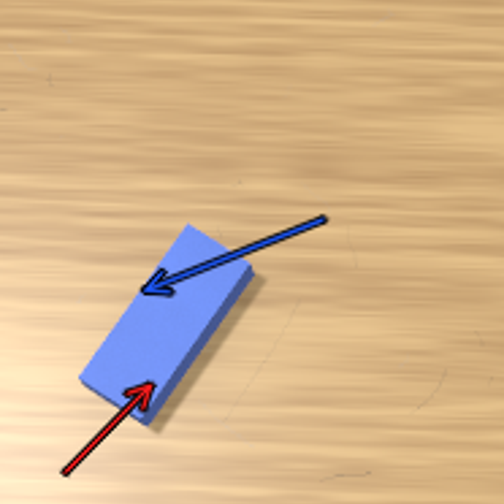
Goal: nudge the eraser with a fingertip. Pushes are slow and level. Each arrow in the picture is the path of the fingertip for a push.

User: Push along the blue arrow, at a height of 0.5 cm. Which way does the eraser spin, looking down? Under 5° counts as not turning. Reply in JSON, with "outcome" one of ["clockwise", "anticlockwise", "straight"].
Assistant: {"outcome": "anticlockwise"}

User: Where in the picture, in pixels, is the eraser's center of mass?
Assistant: (167, 325)

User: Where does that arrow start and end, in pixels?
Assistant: From (323, 219) to (146, 290)
